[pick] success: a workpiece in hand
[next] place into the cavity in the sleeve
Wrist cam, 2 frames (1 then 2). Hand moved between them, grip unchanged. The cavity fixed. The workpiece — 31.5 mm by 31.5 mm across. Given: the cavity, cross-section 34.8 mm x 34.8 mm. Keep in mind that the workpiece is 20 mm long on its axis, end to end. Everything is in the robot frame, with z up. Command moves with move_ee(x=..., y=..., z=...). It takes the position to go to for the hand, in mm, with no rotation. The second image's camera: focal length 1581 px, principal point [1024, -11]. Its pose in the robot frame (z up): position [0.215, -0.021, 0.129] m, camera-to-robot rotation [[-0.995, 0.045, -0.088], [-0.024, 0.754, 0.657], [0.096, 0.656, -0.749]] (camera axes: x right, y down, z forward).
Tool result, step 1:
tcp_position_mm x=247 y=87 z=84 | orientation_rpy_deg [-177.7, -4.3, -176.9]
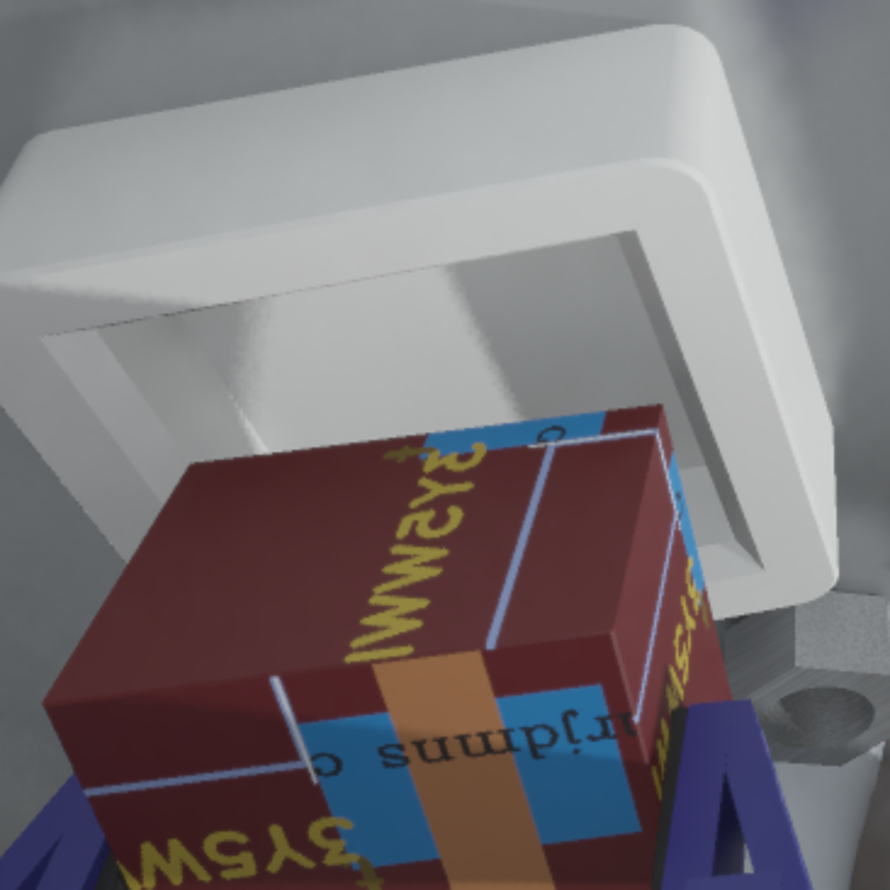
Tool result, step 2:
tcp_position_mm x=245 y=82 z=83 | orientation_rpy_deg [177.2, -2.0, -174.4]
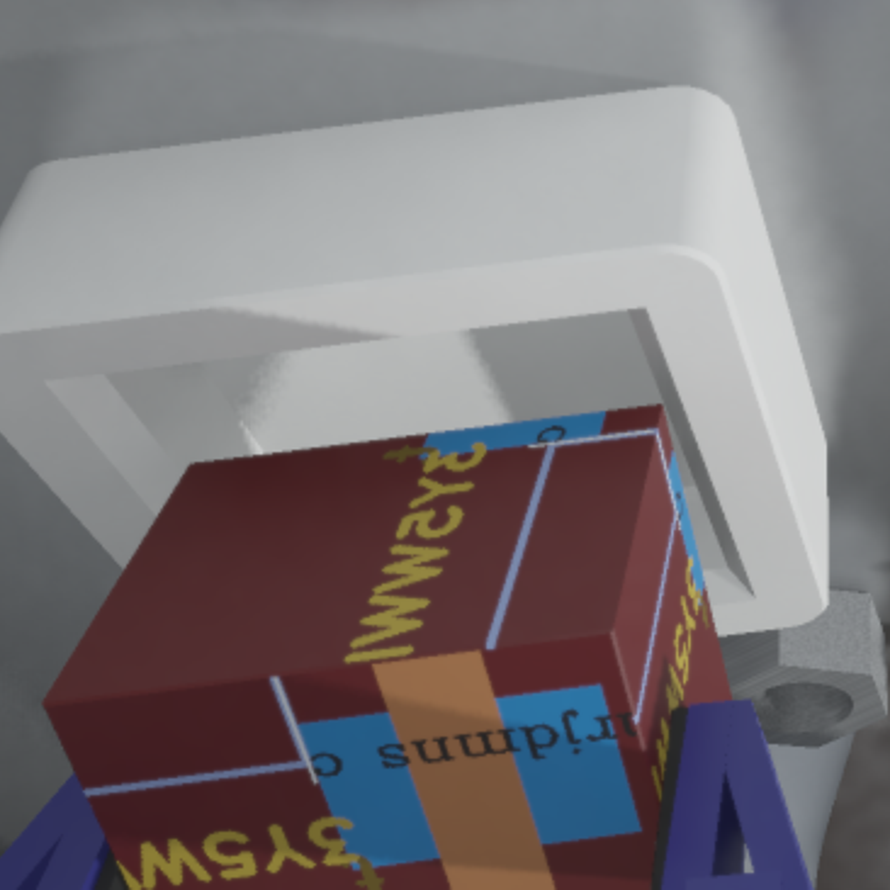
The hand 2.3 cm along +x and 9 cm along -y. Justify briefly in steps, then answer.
Now at x=245 y=82 z=83
Move by x=23 y=-90 z=0
x: 245 + 23 = 268
y: 82 - 90 = -8
z: 83 + 0 = 83
Answer: move_ee(x=268, y=-8, z=83)
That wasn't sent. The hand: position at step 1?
x=247 y=87 z=84
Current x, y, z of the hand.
x=245 y=82 z=83
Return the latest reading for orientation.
[177.2, -2.0, -174.4]
